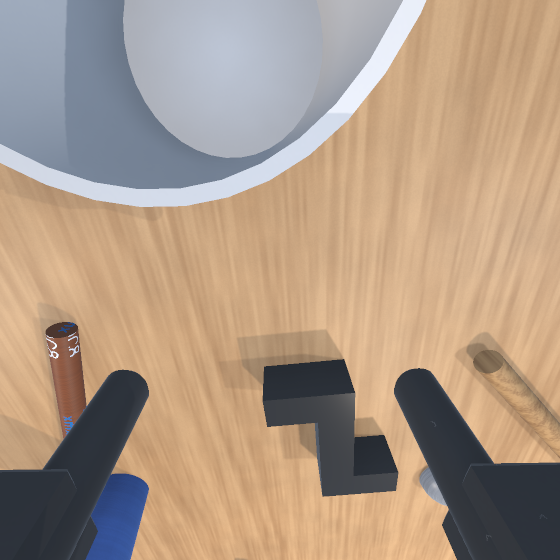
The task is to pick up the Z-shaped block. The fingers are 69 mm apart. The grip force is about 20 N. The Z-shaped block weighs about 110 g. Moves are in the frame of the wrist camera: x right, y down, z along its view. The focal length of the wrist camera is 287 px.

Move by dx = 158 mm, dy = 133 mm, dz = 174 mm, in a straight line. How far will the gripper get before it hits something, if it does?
About 208 mm

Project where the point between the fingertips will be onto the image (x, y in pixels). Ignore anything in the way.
(454, 462)
